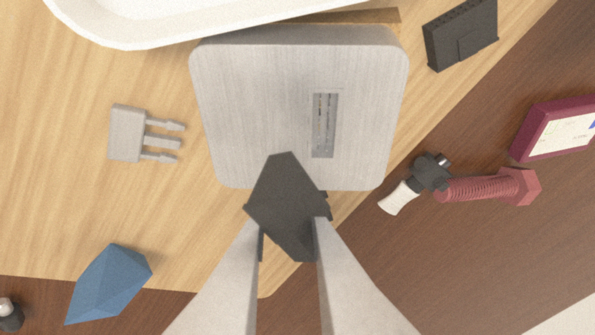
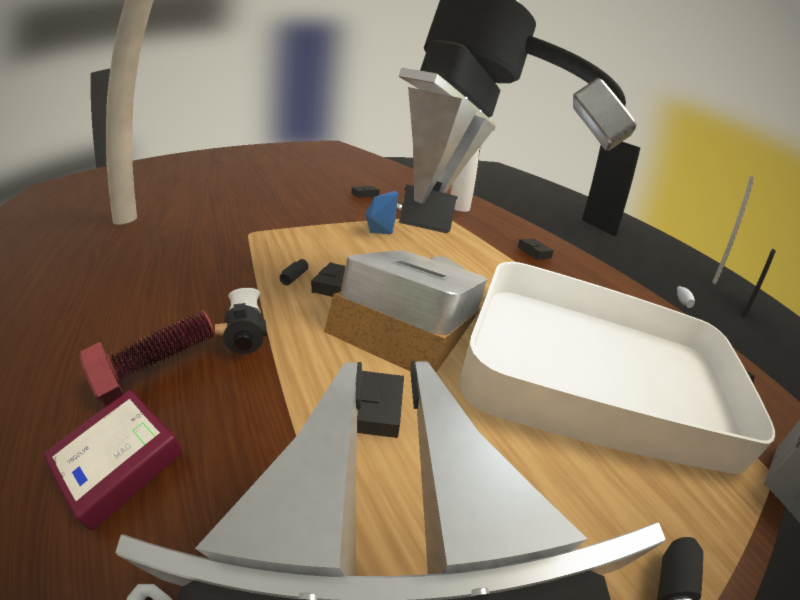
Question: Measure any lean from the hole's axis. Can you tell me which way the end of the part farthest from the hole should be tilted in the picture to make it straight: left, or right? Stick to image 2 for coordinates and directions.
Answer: Right
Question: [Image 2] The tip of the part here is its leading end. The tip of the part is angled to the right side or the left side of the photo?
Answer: It is angled to the right side.
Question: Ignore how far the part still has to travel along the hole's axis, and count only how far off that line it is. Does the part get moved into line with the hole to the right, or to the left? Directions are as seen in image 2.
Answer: right
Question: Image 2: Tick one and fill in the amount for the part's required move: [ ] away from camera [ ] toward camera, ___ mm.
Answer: Toward camera, 12.2 mm
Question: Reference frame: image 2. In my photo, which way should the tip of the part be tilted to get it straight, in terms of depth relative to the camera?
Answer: Away from the camera
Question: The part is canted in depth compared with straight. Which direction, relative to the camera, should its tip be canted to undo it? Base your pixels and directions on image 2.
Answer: Away from the camera
